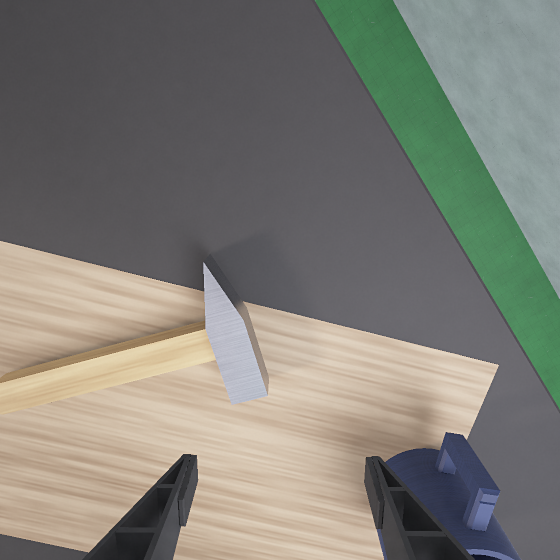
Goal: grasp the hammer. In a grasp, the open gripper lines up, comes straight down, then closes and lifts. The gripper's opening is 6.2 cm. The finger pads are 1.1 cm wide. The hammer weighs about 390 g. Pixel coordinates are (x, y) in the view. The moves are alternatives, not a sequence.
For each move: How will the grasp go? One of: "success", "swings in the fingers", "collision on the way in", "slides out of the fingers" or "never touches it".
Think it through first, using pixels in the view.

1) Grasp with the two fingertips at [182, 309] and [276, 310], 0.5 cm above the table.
Way in: clear.
The fingers overlap it by 2.0 cm from their tips.
Width at the pads: 2.4 cm
Once gripped, the pads press on it about 10° from head-on.
Weight: about 390 g
Center of mass: [221, 342], 2.1 cm horizontally from the middle of where it's gripped
The pads can hold that.
Answer: success

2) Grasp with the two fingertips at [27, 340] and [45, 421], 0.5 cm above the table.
Way in: clear.
The fingers overlap it by 1.3 cm from their tips.
Width at the pads: 2.4 cm
Once gripped, the pads press on it about 10° from head-on.
Weight: about 390 g
Center of mass: [221, 342], 13.5 cm horizontally from the middle of where it's gripped
That's more twist than the pads can resist.
Answer: swings in the fingers

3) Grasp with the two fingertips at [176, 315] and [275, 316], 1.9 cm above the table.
Way in: clear.
The fingers overlap it by 0.6 cm from their tips.
Width at the pads: 2.4 cm
Once gripped, the pads press on it about 10° from head-on.
Weight: about 390 g
Center of mass: [221, 342], 2.1 cm horizontally from the middle of where it's gripped
The pads can hold that.
Answer: success

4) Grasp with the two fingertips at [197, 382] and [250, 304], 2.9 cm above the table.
Way in: clear.
Between the pads: nothing. They close 0.4 cm short of it.
Answer: never touches it

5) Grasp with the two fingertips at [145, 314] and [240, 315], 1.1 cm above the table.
Way in: a finger hits the hammer at [240, 315].
Answer: collision on the way in

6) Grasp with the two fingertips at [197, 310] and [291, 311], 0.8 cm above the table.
Way in: clear.
The fingers overlap it by 1.7 cm from their tips.
Width at the pads: 2.3 cm
Once gripped, the pads press on it about 10° from head-on.
Weight: about 390 g
Center of mass: [221, 342], 2.1 cm horizontally from the middle of where it's gripped
The pads can hold that.
Answer: success
